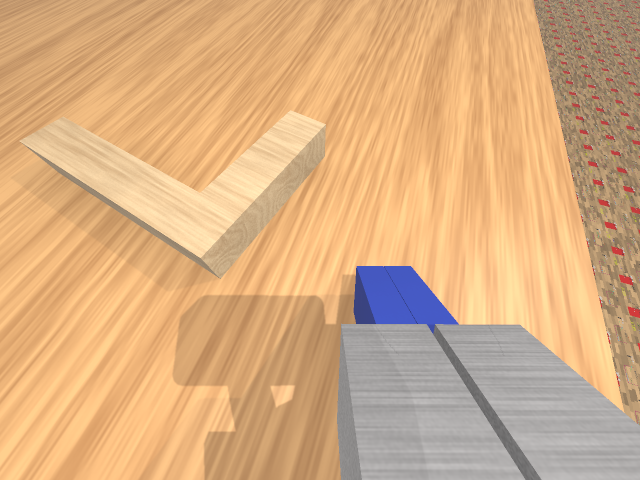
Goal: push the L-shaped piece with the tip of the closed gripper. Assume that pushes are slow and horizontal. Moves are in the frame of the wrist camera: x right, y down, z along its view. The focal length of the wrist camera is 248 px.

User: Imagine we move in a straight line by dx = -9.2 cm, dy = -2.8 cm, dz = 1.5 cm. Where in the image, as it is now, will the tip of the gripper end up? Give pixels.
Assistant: (198, 229)

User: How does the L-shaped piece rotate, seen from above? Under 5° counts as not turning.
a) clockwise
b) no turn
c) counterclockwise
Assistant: a
